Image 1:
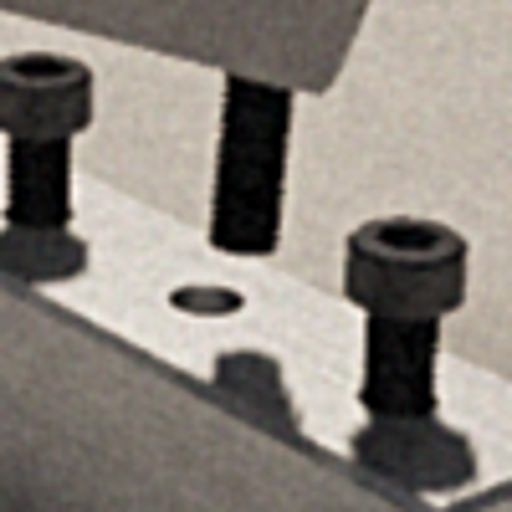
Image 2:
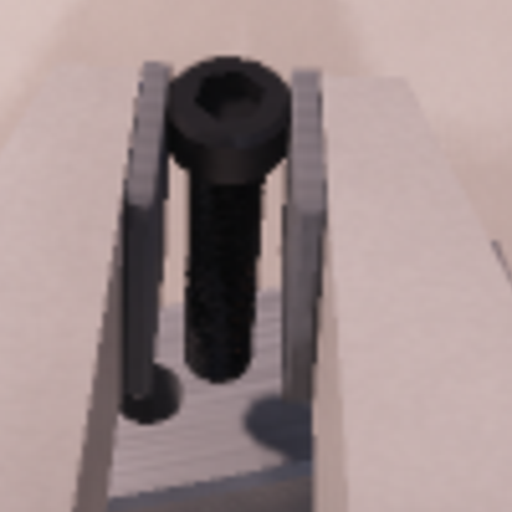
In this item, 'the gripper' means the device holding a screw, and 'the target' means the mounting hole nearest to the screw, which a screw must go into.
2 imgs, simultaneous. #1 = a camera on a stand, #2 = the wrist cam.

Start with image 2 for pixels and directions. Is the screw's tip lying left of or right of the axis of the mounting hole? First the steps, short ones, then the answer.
Leading end at (218, 357), mounting hole at (147, 393)
Gap along the axis ≈ 7.3 mm
Pushed straight in, it lands at (213, 396)
Its miss has a component of 66.0 px right
Scale that way ≈ 11.26 px/mm
Offset = 66.0 / 11.26 = 5.9 mm
Final answer: right

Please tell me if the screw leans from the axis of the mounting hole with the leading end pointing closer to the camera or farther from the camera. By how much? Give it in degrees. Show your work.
Leading end at (218, 357)
30 mm back along its center line: (228, 132)
If it were straight, that would be at (244, 159)
The difference has a component of 26.3 px farther from the camera
At about 10.73 px/mm, that's 26.3 / 10.73 = 2.5 mm
Its rear end leans asin(2.5 / 30) = 5° that way, so its leading end points closer to the camera
Final answer: closer, 5 degrees

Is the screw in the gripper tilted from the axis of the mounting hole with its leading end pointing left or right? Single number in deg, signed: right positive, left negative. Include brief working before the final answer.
Leading end at (218, 357)
30 mm back along its center line: (228, 132)
If it were straight, that would be at (244, 159)
The difference has a component of 18.2 px left
At about 13.64 px/mm, that's 18.2 / 13.64 = 1.3 mm
Its rear end leans asin(1.3 / 30) = 2° that way, so its leading end points right
Final answer: 2
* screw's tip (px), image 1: (242, 246)
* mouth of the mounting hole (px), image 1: (206, 300)
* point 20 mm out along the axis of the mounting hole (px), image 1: (215, 71)
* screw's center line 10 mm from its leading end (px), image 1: (255, 126)
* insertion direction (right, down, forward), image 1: [0.00, 0.92, 0.40]
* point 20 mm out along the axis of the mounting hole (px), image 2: (155, 278)
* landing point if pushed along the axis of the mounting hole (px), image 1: (239, 329)
